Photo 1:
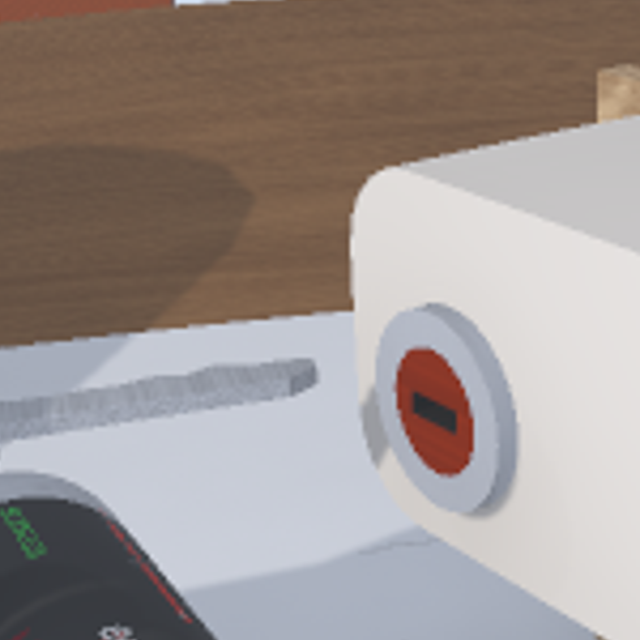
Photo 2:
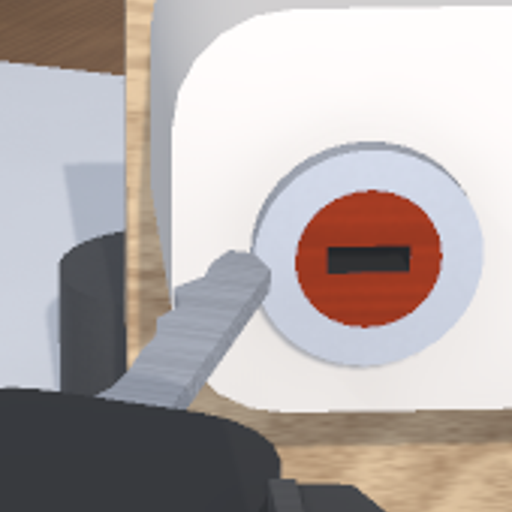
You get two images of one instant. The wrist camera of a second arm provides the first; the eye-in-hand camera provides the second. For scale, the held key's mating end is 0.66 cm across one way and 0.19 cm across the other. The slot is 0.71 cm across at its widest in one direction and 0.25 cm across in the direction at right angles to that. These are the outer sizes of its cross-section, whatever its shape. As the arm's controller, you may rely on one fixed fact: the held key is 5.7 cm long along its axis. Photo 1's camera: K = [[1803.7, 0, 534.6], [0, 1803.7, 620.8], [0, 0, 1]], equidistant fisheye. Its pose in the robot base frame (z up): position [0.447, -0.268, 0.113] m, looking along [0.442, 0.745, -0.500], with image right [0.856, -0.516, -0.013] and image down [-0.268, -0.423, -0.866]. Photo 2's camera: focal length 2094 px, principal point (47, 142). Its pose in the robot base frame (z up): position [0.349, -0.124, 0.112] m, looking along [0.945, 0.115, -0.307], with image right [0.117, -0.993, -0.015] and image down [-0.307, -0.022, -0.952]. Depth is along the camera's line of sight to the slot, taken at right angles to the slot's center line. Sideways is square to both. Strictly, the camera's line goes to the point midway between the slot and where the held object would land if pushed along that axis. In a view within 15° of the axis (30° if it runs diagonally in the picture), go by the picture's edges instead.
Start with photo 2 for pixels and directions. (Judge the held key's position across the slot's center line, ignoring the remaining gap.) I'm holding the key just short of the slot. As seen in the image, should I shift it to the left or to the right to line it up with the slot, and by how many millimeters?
To the right, 10.1 mm

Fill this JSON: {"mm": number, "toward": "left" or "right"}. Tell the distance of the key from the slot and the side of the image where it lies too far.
{"mm": 10.1, "toward": "left"}

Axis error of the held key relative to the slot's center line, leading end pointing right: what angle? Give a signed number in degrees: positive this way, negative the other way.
20.0

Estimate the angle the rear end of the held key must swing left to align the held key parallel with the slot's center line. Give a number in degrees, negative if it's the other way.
-20.0

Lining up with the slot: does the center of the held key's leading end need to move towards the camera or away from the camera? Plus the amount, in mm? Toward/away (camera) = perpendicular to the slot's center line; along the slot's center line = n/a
5.8 mm away
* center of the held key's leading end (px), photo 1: (315, 370)
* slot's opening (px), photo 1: (434, 412)
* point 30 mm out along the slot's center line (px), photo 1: (147, 505)
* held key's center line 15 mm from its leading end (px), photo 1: (160, 393)
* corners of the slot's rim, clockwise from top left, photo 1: (411, 388), (456, 411), (457, 435), (412, 412)
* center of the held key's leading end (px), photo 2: (241, 262)
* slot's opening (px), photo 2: (368, 259)
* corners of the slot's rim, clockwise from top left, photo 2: (327, 246), (410, 245), (409, 272), (326, 273)
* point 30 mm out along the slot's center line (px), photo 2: (433, 410)
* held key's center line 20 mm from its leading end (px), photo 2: (168, 357)
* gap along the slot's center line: 5.7 mm
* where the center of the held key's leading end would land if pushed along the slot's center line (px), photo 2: (234, 238)
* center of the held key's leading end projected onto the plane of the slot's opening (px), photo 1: (364, 356)

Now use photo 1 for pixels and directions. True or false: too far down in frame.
False

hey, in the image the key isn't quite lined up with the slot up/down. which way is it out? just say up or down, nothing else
up
